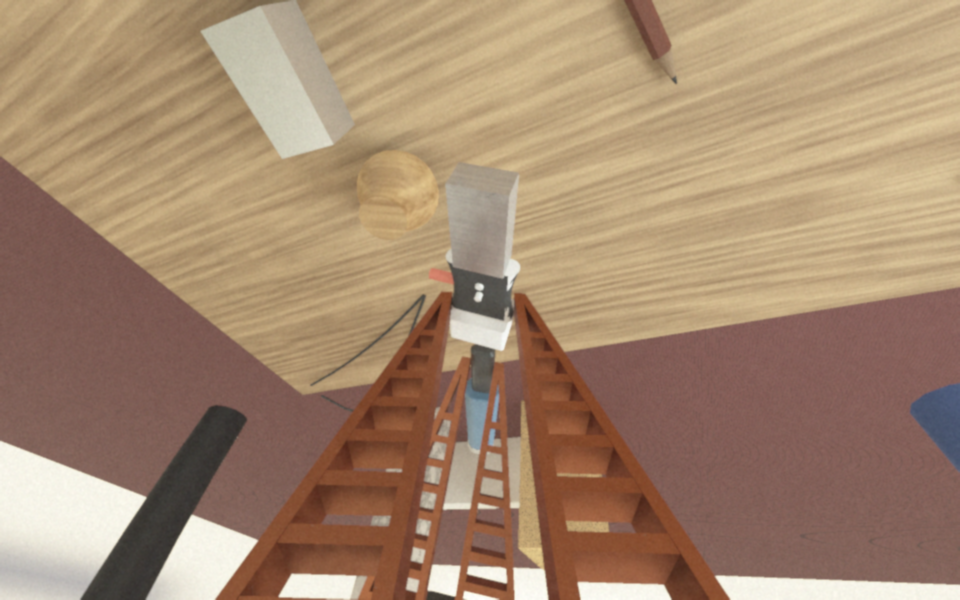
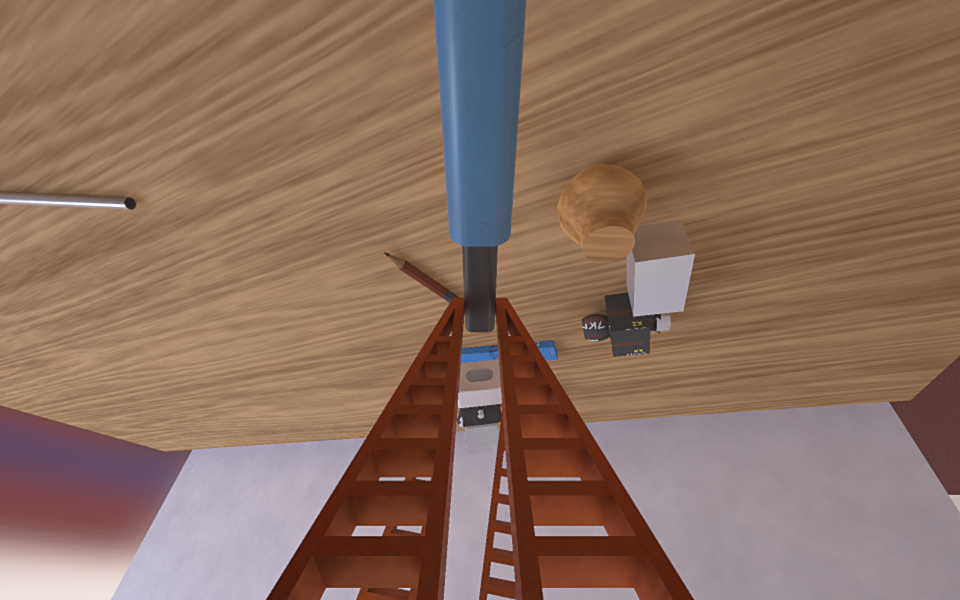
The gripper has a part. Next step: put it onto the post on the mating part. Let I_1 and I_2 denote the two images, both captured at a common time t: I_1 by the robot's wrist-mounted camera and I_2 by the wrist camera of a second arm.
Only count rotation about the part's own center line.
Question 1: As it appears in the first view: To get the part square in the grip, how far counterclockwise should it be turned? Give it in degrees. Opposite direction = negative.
16
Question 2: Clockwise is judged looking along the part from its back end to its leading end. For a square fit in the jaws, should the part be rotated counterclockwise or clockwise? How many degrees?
Counterclockwise, 16°
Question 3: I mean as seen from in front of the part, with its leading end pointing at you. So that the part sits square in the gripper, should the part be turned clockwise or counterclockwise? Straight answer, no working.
Clockwise
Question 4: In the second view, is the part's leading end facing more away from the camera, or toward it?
Toward
